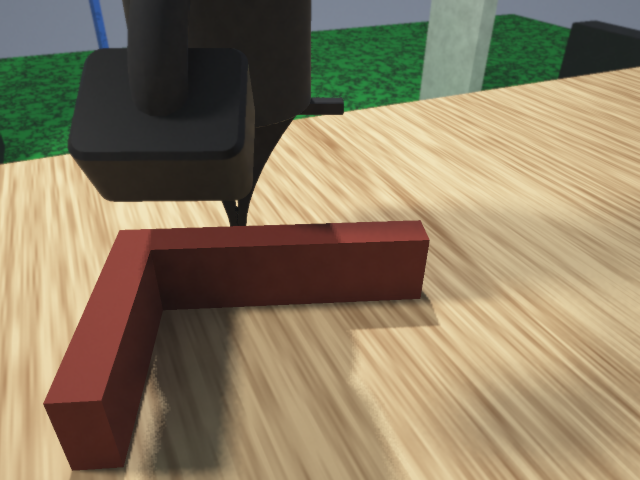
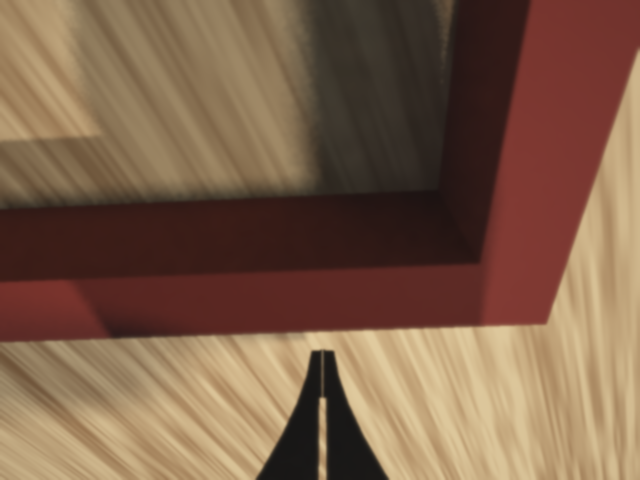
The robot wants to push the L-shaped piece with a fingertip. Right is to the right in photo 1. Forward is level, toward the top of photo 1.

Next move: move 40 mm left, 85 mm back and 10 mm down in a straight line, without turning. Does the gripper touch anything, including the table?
Yes.
